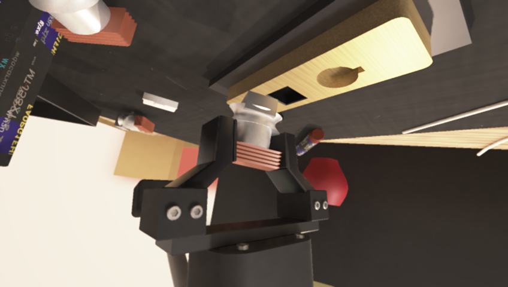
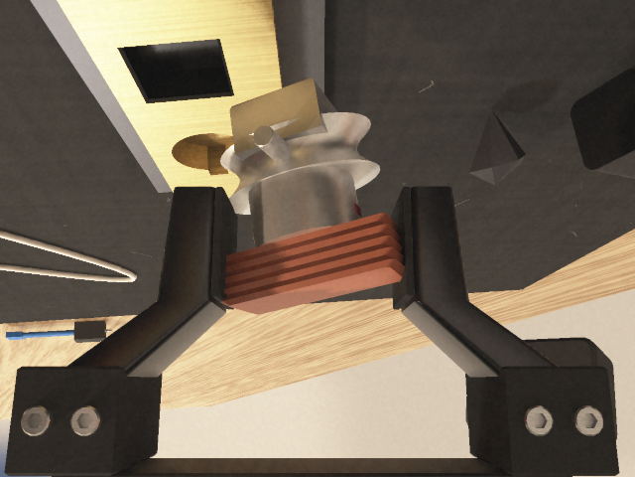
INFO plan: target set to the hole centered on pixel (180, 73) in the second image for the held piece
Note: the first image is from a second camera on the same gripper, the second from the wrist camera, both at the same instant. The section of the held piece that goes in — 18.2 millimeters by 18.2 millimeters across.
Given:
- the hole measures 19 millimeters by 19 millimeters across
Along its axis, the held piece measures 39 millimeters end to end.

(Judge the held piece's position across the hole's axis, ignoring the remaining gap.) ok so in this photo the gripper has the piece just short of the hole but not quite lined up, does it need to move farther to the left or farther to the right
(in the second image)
farther to the left
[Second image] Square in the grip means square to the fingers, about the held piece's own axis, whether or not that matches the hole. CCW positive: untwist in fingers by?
-21°
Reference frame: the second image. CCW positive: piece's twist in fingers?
+21°
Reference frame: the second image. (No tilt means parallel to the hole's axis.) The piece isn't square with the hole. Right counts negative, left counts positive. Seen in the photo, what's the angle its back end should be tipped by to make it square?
3°
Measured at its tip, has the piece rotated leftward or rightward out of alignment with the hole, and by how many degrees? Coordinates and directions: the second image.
Leftward, 3°
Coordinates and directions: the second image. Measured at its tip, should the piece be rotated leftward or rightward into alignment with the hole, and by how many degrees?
Rightward, 3°
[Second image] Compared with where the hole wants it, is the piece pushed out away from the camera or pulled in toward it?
Pulled in
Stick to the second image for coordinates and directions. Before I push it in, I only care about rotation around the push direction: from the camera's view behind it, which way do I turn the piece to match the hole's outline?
Clockwise
